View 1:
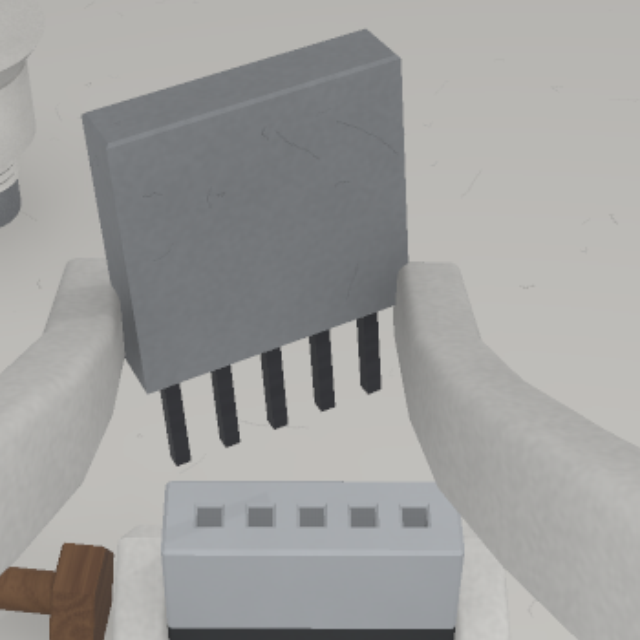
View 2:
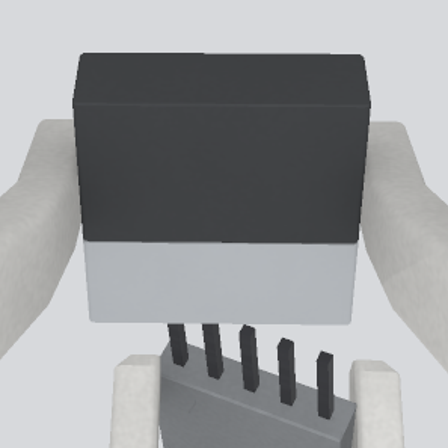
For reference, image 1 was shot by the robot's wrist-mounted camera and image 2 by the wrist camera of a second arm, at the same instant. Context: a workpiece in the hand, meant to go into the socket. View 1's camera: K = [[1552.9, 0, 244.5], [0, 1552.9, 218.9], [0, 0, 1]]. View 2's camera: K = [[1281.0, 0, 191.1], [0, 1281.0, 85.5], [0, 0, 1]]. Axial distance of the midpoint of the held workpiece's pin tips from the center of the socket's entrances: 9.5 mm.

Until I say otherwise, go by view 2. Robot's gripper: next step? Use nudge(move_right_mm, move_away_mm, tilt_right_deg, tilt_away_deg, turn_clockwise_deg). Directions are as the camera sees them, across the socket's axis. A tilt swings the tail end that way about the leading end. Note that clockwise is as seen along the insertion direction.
nudge(-3.3, -3.8, -4, -6, 25)
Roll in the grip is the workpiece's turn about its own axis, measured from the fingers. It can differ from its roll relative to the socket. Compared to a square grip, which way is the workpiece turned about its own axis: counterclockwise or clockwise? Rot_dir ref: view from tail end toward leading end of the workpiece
Counterclockwise
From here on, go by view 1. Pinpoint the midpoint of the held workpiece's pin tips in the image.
x=277, y=422
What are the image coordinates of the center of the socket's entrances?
x=311, y=515
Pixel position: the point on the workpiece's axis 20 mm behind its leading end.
x=260, y=256
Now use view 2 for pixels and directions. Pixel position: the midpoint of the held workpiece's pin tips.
x=246, y=330
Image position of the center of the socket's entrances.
x=220, y=296
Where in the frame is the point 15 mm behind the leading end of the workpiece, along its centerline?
x=253, y=402
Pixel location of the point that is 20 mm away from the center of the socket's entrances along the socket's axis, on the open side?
x=219, y=411
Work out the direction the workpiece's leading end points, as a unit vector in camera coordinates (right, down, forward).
[-0.08, -0.74, -0.66]
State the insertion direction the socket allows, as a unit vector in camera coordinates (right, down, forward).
[-0.01, -0.81, -0.59]
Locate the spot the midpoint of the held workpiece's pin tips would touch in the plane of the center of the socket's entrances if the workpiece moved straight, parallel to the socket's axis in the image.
x=248, y=274
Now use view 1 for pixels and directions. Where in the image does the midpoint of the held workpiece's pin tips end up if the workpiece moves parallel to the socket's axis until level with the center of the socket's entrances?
x=278, y=485
